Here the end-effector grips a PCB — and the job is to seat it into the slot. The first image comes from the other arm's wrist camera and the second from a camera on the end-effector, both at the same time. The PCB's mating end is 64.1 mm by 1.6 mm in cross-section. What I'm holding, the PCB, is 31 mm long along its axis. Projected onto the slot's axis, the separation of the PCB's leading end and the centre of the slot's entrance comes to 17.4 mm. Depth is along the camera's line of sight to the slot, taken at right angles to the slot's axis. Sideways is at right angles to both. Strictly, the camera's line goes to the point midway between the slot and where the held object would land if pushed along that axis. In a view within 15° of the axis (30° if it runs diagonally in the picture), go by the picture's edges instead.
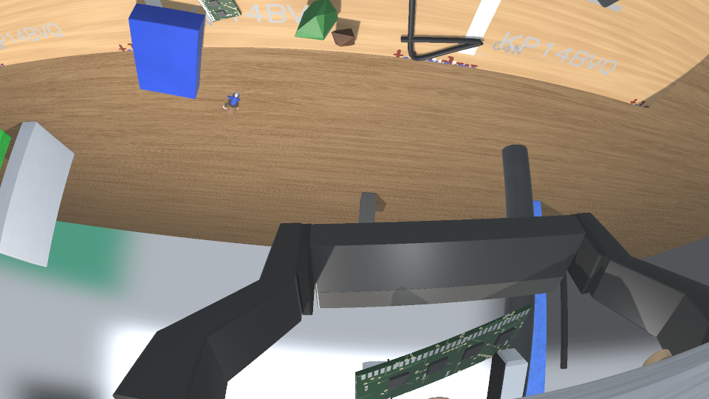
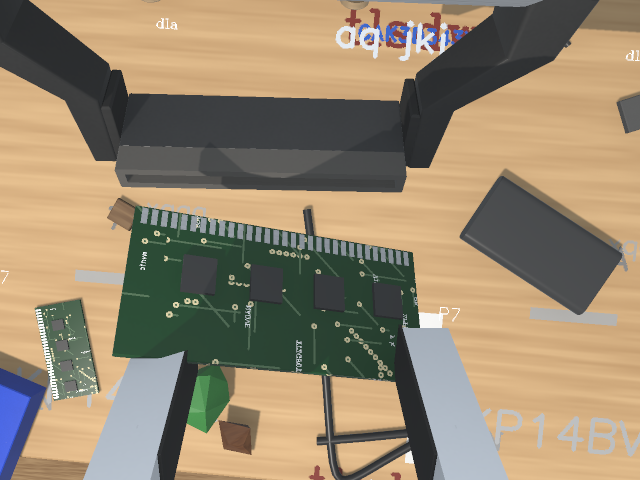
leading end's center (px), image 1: (453, 338)
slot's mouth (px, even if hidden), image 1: (443, 292)
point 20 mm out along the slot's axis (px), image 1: (433, 330)
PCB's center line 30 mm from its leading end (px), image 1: (437, 377)
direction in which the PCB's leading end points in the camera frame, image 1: [-0.02, -0.77, -0.64]
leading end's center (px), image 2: (283, 231)
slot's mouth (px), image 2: (262, 181)
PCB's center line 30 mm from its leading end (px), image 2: (281, 363)
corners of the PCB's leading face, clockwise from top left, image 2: (141, 205), (408, 251), (405, 253), (140, 209)
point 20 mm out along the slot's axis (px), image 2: (259, 253)
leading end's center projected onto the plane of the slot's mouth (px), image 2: (285, 168)
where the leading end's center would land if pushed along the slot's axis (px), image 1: (465, 306)
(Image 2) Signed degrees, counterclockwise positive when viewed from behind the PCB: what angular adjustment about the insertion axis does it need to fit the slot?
+17.7
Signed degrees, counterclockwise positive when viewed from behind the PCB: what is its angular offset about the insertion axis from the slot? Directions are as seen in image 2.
-17.7
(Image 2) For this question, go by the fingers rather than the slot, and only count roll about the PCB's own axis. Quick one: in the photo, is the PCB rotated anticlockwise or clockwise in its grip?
It's rotated clockwise in its grip.
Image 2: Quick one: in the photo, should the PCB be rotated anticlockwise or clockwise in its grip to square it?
It should be rotated anticlockwise in its grip.
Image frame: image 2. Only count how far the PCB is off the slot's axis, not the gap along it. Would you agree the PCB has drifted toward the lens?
Yes
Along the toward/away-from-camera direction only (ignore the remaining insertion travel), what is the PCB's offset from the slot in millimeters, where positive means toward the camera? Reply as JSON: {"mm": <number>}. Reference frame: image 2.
{"mm": 5.7}
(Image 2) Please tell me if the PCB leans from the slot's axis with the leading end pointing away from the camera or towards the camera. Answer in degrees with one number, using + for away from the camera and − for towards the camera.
-1.3
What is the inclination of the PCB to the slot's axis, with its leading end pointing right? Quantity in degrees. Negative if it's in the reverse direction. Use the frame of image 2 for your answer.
-0.1
